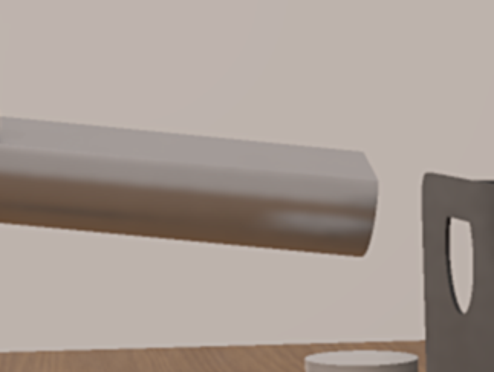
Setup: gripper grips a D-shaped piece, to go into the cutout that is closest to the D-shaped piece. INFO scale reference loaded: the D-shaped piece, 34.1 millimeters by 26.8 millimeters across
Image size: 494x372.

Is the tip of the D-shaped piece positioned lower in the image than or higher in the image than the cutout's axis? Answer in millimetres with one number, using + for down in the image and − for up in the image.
-16.7
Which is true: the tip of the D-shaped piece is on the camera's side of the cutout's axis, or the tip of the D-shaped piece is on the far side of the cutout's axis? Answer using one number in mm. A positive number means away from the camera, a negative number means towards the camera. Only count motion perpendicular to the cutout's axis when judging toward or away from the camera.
+2.9
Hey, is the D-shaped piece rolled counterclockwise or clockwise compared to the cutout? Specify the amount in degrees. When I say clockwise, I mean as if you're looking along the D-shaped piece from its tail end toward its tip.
15° clockwise
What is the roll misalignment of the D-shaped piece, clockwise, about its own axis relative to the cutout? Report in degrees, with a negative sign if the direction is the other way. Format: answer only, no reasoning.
+15
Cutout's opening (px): (458, 254)
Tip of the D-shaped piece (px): (366, 198)
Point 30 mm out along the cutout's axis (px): (355, 257)
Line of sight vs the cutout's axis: 77°
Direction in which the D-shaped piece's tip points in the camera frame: [0.99, 0.10, 0.07]
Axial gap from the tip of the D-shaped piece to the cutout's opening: 25.6 mm
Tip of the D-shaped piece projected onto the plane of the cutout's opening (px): (453, 195)
